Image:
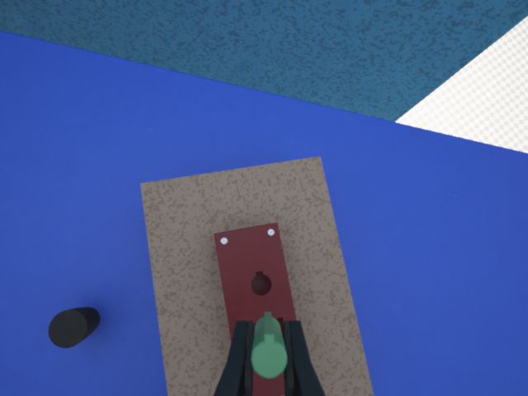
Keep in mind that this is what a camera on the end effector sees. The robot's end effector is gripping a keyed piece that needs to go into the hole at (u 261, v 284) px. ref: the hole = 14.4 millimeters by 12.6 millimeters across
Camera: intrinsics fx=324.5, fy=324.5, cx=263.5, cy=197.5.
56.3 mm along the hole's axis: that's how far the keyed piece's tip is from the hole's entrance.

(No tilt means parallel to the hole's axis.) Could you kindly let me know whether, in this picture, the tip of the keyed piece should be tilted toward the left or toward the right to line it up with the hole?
The tip should be tilted toward the left.
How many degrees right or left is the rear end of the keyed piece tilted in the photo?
7° left.
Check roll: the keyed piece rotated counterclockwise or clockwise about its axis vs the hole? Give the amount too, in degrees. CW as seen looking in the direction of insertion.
clockwise, 11 deg
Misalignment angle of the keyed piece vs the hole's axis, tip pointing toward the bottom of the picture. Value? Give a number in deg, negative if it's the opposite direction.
-1
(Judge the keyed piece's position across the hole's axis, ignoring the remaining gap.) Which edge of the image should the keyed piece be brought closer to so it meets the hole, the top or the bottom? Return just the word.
top
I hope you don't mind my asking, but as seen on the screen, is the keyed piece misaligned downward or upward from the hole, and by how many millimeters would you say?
Downward, 14.1 mm
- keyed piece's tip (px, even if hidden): (267, 329)
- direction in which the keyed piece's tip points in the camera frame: [0.00, 0.17, 0.99]
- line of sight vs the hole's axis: 8 deg
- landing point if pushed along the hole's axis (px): (255, 309)
